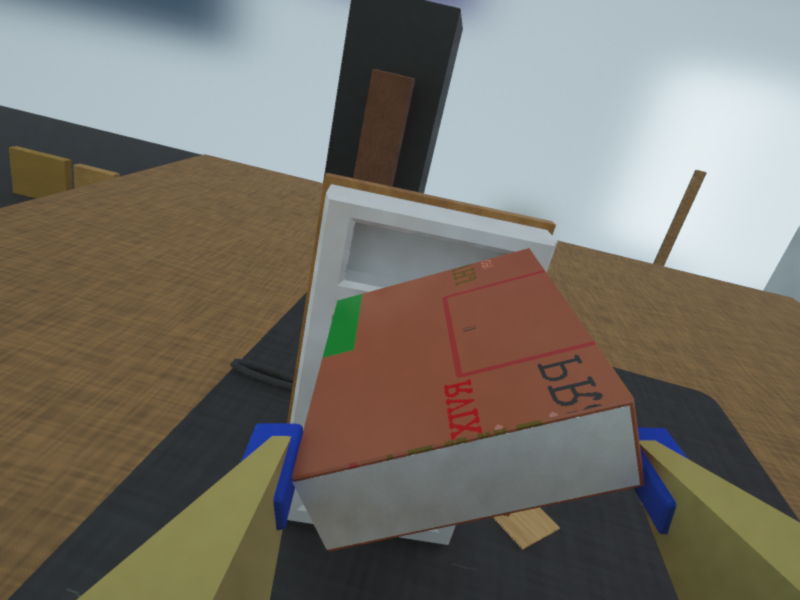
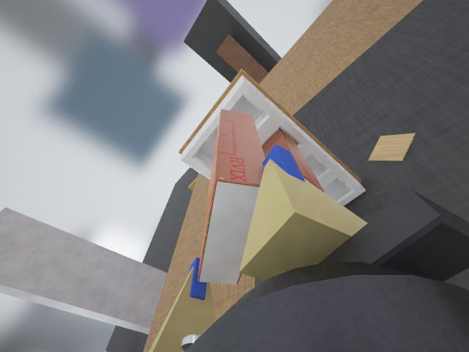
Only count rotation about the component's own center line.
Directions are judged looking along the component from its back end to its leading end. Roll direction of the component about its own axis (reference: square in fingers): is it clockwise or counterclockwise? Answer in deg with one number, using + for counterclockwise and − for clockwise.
17.5
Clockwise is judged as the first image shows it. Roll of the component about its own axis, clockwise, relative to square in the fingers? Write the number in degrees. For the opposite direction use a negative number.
-17.5
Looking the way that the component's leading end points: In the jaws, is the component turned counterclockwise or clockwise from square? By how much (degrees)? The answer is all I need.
counterclockwise, 17.5°
